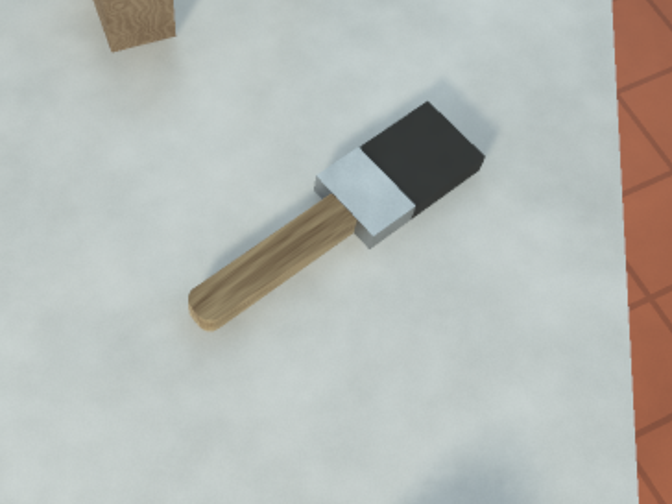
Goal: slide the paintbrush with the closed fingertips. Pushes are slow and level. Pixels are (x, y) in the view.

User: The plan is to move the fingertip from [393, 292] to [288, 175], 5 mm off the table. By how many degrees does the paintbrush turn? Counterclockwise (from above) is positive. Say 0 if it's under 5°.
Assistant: -30
